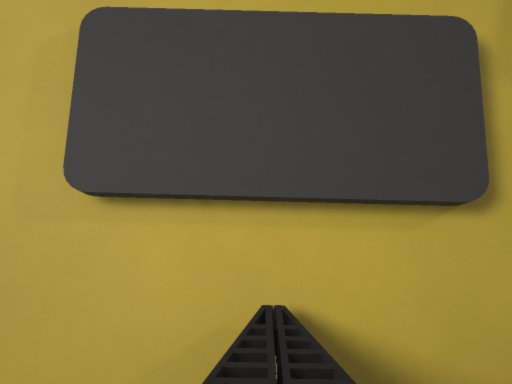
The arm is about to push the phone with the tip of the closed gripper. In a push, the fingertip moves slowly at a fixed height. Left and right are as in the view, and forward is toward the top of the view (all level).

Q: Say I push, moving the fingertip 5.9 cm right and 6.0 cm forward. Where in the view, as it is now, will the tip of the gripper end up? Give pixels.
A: [421, 159]

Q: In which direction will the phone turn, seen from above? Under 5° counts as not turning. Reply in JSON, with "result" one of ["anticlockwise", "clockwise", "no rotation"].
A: {"result": "anticlockwise"}

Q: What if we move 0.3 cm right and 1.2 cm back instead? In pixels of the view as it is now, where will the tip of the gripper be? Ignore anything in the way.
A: [281, 350]
